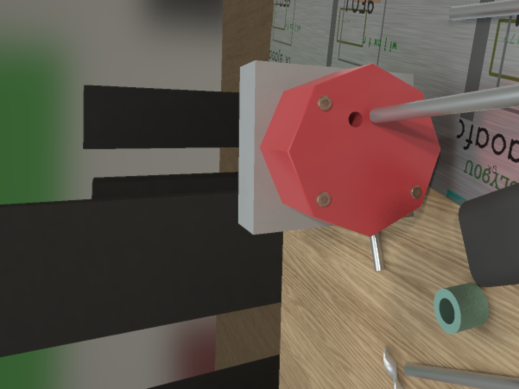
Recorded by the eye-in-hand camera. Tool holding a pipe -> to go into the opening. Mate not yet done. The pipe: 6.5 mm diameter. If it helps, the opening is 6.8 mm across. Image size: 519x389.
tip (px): (375, 115)
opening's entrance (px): (355, 119)
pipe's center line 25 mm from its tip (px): (411, 110)
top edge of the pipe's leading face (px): (375, 108)
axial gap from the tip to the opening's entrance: 3 mm
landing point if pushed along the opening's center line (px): (372, 115)
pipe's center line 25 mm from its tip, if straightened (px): (408, 114)
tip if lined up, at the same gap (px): (359, 119)

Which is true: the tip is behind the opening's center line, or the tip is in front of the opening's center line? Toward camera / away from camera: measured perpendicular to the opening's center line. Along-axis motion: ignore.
behind

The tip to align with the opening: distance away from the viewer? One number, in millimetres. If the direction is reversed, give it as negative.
-8

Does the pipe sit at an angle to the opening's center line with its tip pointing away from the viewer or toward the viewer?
toward

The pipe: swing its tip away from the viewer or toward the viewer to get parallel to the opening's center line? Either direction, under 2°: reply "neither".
away

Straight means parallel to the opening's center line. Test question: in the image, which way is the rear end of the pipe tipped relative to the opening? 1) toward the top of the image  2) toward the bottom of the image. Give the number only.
1

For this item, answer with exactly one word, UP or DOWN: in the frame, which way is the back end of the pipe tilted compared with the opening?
UP
